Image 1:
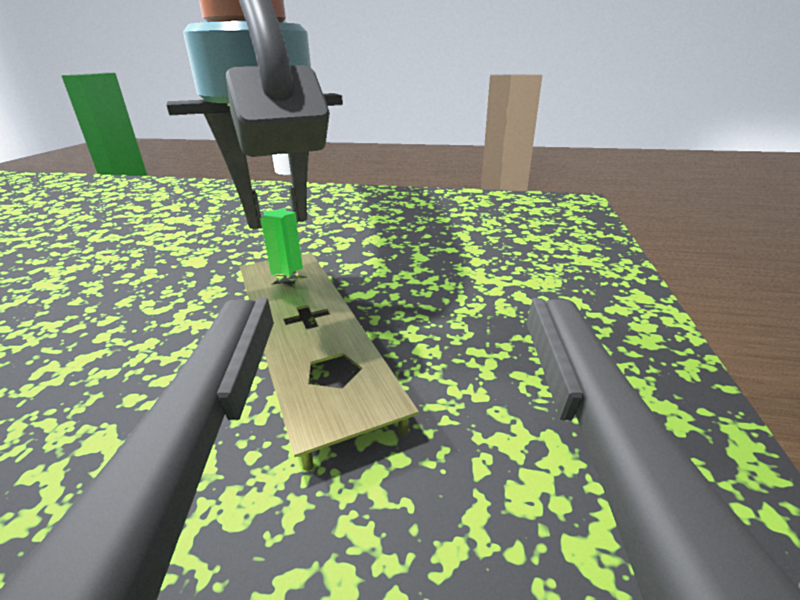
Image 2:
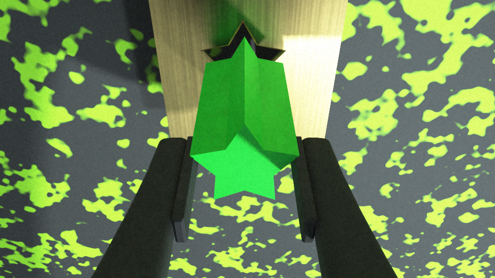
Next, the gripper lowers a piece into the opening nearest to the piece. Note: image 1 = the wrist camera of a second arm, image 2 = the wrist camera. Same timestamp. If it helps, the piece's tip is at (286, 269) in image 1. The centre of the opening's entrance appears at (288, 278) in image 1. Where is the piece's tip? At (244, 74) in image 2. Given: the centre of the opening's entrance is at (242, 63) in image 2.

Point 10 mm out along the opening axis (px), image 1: (286, 266)
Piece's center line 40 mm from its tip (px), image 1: (277, 217)
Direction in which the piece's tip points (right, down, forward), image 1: [0.01, 0.86, 0.50]
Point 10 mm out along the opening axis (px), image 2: (242, 78)
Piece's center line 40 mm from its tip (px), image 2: (244, 160)
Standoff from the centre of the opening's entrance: 0.69 cm
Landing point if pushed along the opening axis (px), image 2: (244, 63)
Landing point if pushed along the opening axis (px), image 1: (287, 278)
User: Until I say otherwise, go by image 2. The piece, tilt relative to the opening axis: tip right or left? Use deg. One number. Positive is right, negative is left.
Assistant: 0
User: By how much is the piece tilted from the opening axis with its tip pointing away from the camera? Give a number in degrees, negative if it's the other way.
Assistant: 0
